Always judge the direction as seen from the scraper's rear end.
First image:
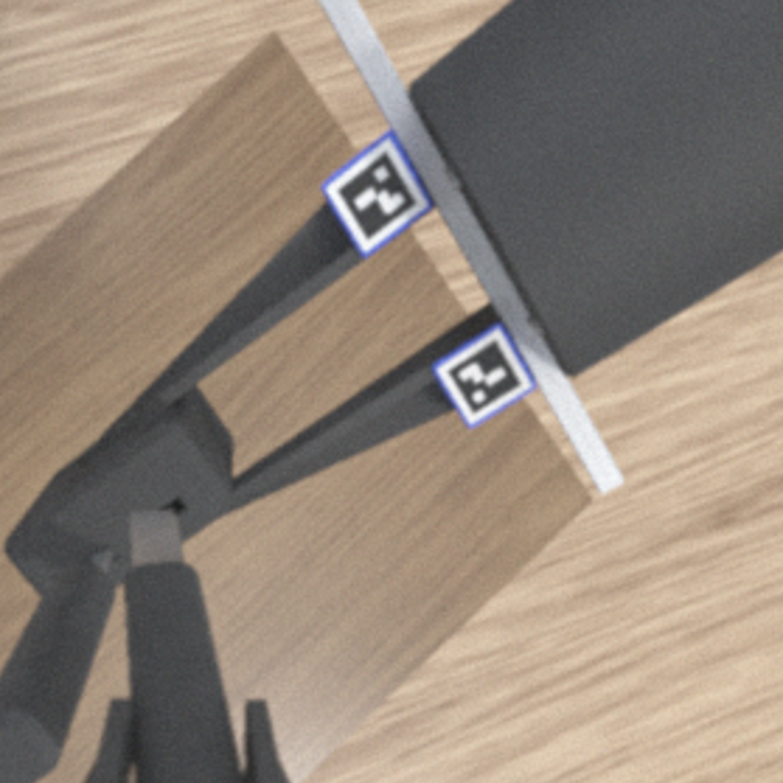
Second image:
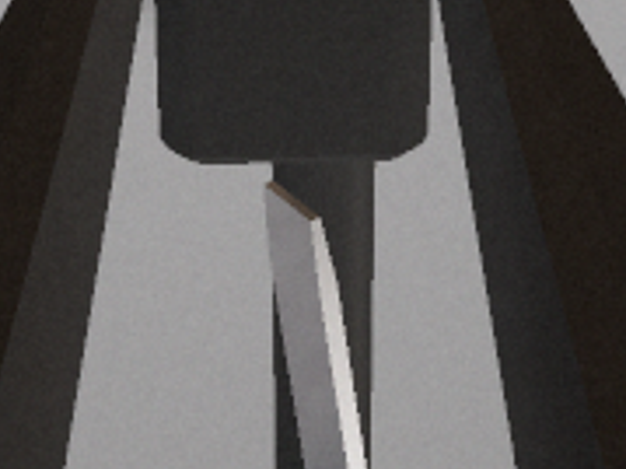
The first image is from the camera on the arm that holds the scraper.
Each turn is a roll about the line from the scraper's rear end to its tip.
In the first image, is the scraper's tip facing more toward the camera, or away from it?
Away
